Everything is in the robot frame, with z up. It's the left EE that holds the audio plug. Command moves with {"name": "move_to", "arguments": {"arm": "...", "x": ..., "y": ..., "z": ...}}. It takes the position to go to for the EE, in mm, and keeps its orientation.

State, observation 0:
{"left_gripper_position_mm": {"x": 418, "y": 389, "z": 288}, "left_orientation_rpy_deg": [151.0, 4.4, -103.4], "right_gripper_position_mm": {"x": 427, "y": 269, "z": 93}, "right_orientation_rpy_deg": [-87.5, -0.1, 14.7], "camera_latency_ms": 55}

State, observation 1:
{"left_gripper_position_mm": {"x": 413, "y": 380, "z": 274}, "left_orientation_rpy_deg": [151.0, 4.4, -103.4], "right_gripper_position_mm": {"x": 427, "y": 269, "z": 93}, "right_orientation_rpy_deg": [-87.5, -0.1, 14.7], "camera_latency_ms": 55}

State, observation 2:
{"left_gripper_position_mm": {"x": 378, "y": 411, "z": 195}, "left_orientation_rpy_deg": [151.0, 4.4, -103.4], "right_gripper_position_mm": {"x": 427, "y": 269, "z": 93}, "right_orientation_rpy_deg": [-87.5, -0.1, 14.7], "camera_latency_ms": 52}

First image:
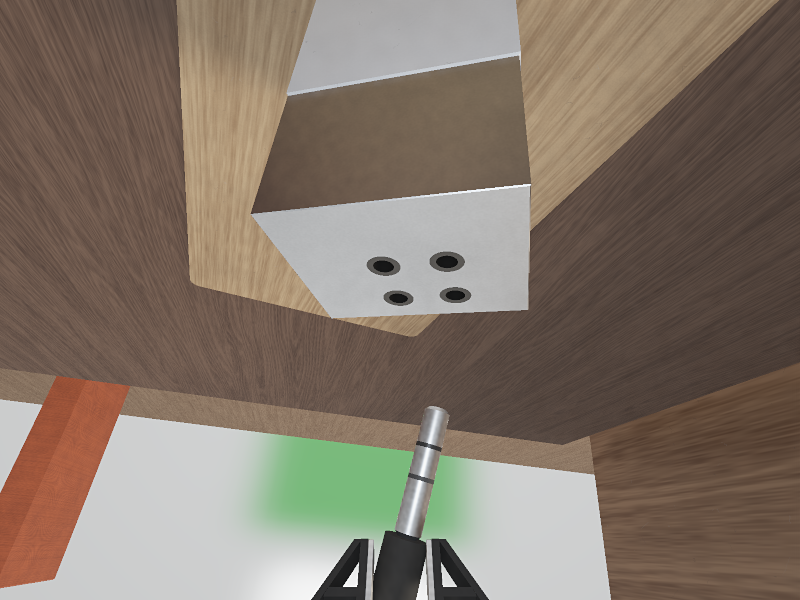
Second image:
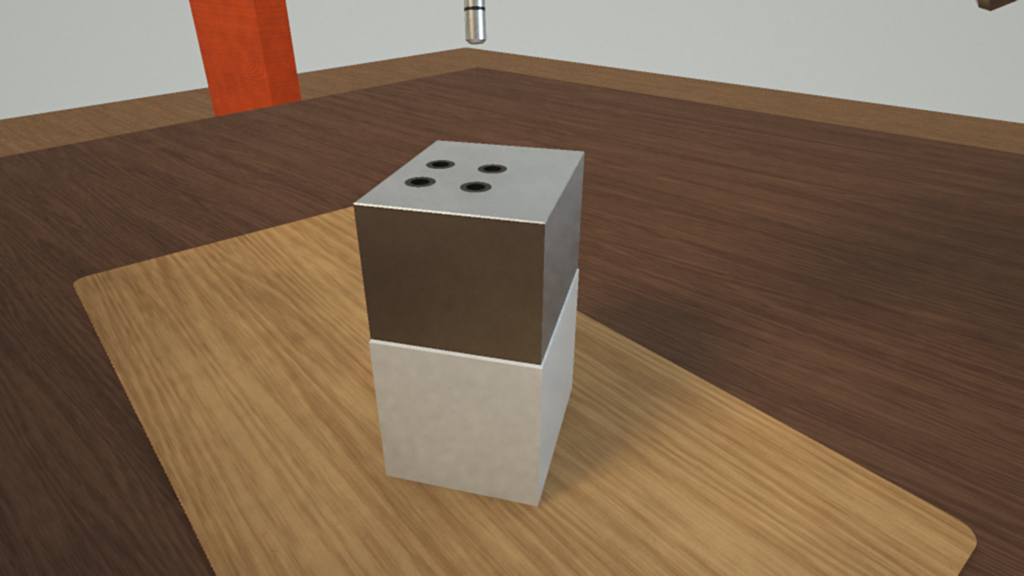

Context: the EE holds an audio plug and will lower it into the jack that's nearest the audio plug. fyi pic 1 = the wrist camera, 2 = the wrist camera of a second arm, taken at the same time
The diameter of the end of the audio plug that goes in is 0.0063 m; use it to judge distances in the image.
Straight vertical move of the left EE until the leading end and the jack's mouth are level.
{"name": "move_to", "arguments": {"arm": "left", "x": 378, "y": 411, "z": 149}}

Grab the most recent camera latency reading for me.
52 ms

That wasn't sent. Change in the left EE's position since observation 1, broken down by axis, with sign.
{"x": -35, "y": 31, "z": -79}
